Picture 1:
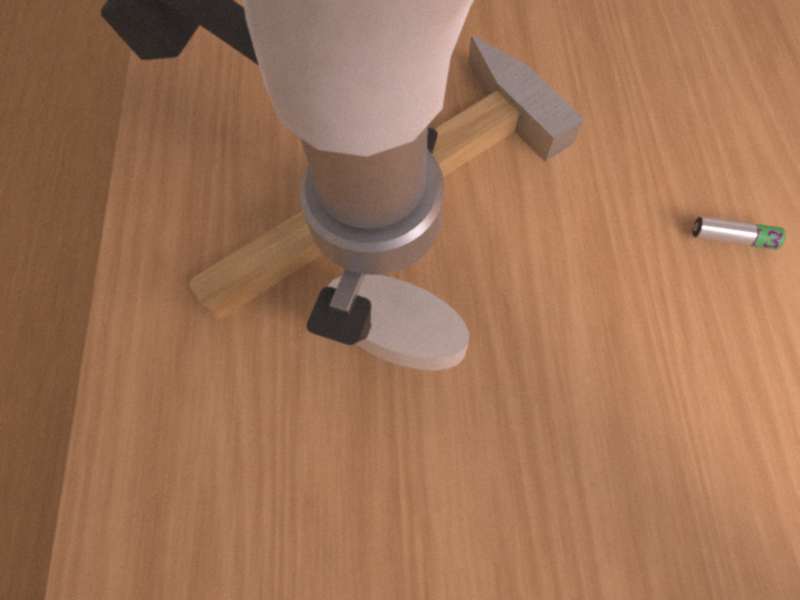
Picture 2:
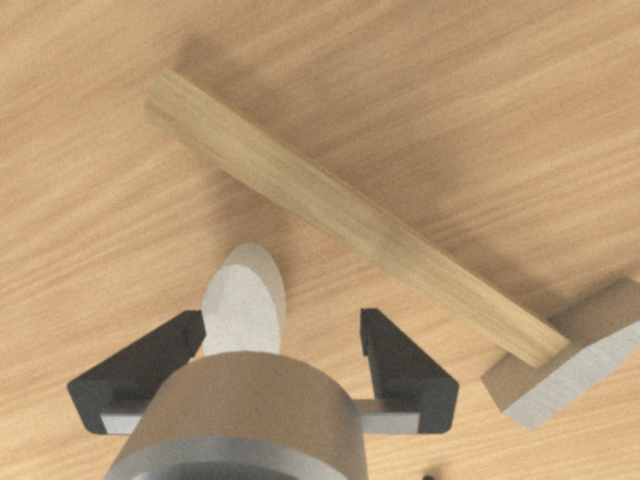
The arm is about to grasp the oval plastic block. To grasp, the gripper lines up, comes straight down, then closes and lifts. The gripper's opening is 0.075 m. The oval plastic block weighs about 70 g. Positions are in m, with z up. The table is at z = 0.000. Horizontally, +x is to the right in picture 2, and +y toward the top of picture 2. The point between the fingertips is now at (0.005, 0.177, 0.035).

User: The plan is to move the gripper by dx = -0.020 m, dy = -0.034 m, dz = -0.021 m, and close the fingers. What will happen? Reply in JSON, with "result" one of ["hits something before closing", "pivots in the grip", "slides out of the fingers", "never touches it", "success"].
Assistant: {"result": "success"}
